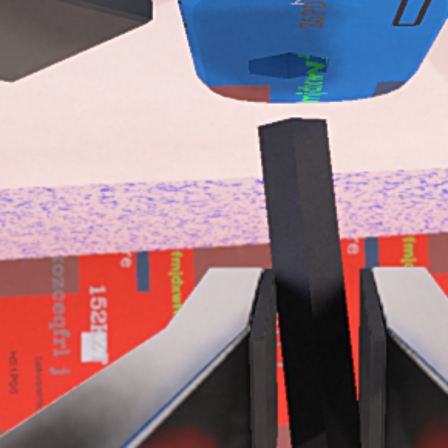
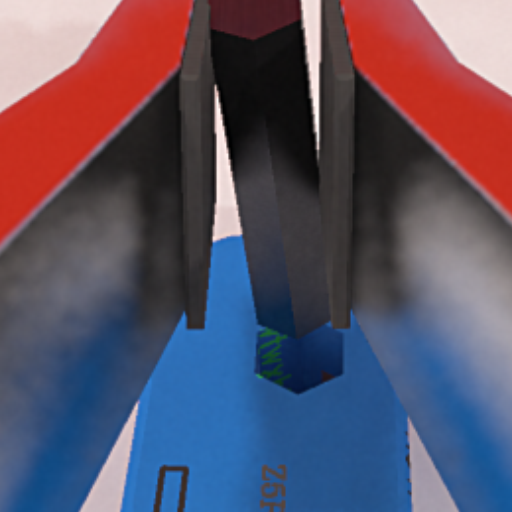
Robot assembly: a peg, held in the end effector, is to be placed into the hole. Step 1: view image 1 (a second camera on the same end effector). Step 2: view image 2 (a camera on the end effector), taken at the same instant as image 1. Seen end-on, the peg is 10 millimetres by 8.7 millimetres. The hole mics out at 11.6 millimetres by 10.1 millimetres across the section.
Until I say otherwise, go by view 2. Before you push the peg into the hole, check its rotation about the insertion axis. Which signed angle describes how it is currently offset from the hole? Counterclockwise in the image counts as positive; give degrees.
+3.3°

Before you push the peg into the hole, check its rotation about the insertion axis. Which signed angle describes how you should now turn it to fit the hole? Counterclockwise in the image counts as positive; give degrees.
-3.3°

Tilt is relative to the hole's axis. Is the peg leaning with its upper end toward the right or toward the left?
Its upper end is leaning toward the left.
